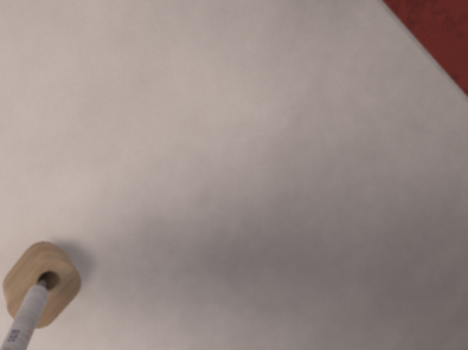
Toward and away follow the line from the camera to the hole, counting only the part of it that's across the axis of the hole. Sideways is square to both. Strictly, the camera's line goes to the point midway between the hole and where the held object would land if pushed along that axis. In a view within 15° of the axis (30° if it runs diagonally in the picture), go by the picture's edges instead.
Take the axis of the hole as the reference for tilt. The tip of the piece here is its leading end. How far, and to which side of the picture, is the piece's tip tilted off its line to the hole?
21° to the right
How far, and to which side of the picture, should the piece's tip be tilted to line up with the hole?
21° to the left
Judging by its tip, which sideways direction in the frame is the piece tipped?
Right
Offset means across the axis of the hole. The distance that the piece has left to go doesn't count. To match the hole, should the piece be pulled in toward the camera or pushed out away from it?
Pushed out
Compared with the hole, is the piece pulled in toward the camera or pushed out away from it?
Pulled in
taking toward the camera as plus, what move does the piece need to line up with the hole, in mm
-4 mm
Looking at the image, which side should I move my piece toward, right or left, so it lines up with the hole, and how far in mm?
Right, 1 mm
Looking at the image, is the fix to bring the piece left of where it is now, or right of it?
The fix is to bring it right.
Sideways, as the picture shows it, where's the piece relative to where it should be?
Too far left
